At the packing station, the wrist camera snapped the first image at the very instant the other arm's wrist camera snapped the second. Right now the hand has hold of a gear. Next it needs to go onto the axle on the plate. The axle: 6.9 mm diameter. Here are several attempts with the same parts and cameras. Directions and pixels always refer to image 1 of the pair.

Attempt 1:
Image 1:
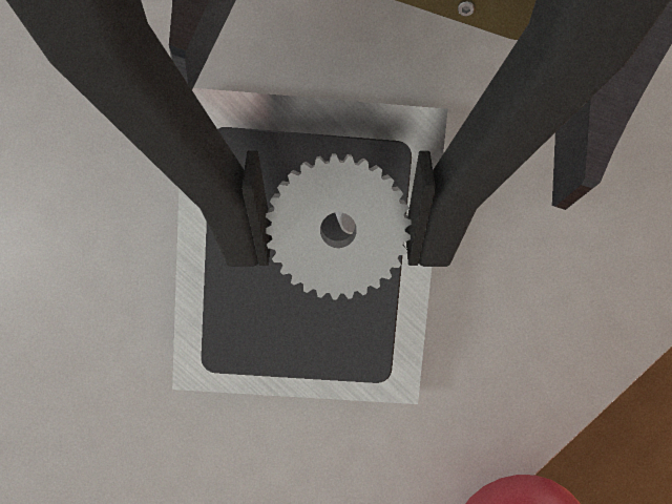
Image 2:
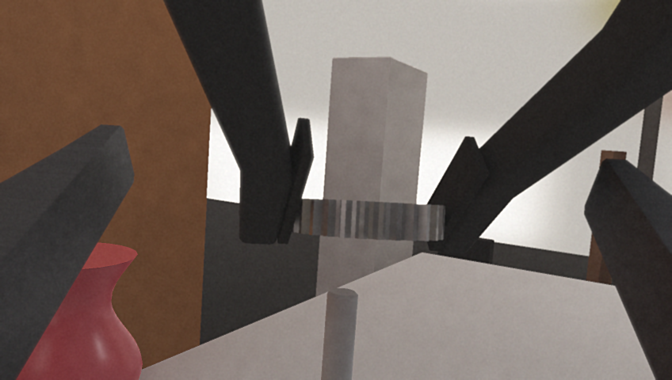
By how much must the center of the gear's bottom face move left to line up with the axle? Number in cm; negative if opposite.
-0.43

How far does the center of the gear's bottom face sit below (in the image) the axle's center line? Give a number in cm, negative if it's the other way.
-0.03

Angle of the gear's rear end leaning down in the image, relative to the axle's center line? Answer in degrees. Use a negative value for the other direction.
7

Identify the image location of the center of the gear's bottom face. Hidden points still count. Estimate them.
[337, 224]

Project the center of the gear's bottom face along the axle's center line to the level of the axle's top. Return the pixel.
[336, 220]

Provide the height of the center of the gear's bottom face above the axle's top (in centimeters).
1.31

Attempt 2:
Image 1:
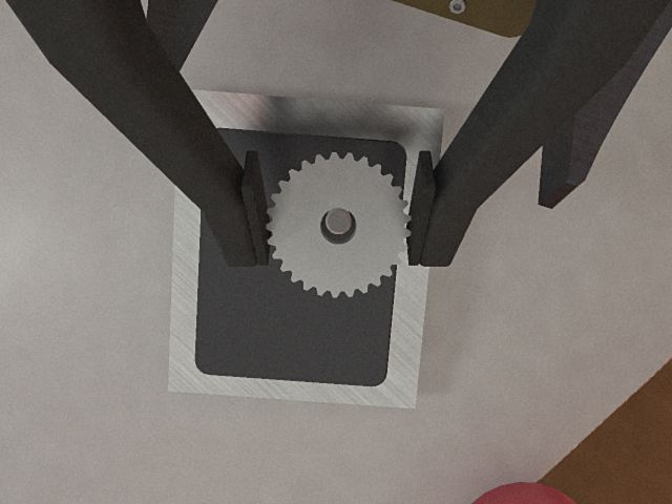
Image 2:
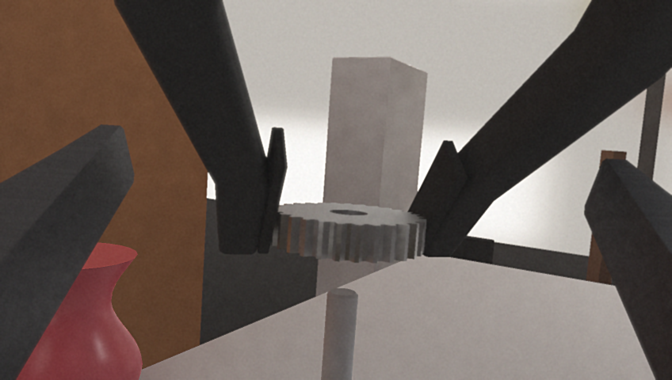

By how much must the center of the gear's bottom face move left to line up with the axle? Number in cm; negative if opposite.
0.00

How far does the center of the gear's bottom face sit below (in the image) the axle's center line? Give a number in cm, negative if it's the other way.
0.00

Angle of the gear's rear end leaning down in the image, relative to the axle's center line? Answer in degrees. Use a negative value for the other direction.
0

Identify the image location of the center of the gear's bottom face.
[338, 224]

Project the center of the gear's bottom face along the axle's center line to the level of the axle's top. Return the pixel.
[338, 221]

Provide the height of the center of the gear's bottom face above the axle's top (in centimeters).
1.06

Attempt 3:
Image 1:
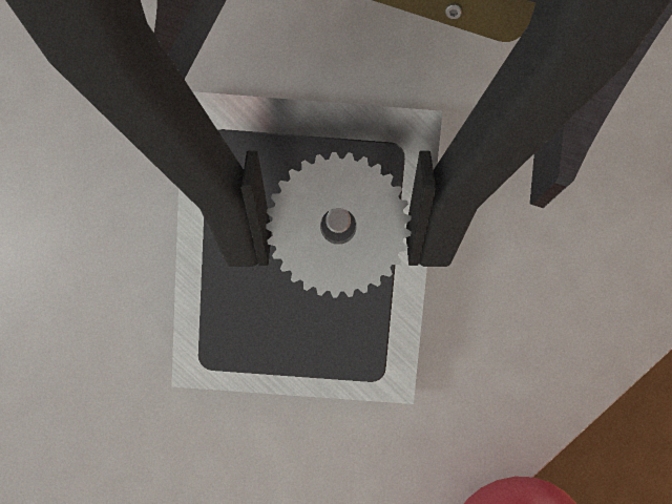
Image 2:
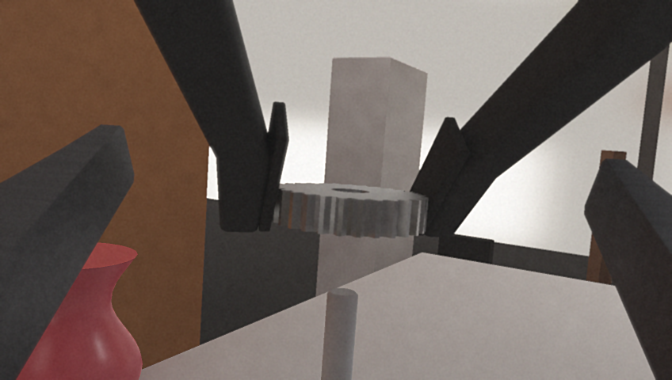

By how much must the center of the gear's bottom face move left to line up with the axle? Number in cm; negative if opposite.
0.00

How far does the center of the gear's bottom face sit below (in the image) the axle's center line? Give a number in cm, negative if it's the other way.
0.00

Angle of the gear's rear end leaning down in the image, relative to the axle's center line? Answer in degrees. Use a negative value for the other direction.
0

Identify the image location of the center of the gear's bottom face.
[338, 224]

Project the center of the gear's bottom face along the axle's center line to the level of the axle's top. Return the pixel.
[338, 220]

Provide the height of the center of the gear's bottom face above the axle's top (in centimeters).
1.54
